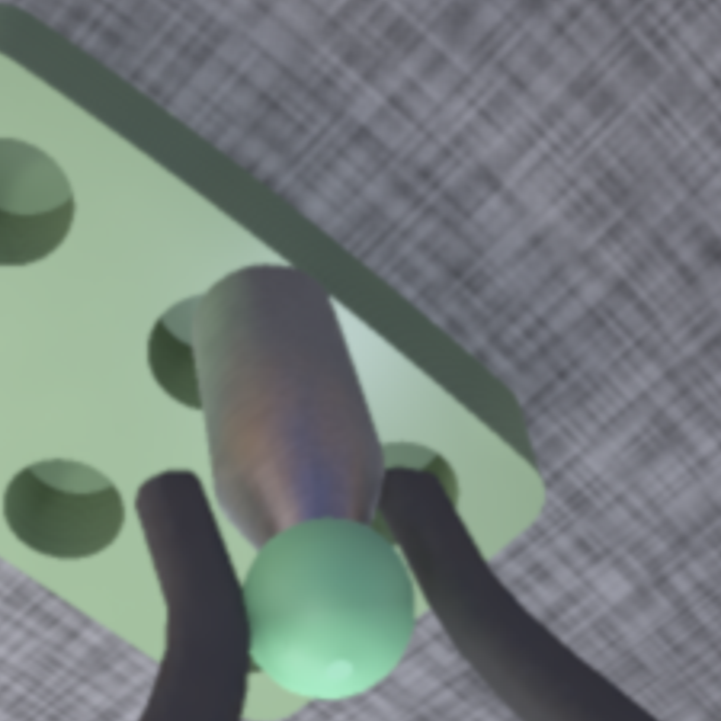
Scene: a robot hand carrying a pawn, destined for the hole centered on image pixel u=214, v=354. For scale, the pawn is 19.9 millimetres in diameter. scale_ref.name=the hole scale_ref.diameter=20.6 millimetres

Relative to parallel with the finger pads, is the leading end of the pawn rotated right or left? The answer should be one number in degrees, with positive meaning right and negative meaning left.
10
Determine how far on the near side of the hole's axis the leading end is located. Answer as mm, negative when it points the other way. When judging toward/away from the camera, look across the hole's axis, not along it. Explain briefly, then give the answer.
Leading end at (264, 328), hole at (214, 354)
Gap along the axis ≈ 18.0 mm
Pushed straight in, it lands at (262, 269)
Its miss has a component of 85.8 px to the near side
Scale that way ≈ 6.0 px/mm
Offset = 85.8 / 6.0 = 14.3 mm
So: 14.3
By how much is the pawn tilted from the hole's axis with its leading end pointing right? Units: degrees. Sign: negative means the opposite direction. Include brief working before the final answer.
Leading end at (264, 328)
50 mm back along its center line: (319, 569)
If it were straight, that would be at (266, 564)
The difference has a component of 53.4 px right
At about 9.6 px/mm, that's 53.4 / 9.6 = 5.6 mm
Its back end leans asin(5.6 / 50) = 6° that way, so its leading end points left
So: -6
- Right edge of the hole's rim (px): (281, 355)
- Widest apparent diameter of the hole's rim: 135 px
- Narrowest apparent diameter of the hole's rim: 118 px
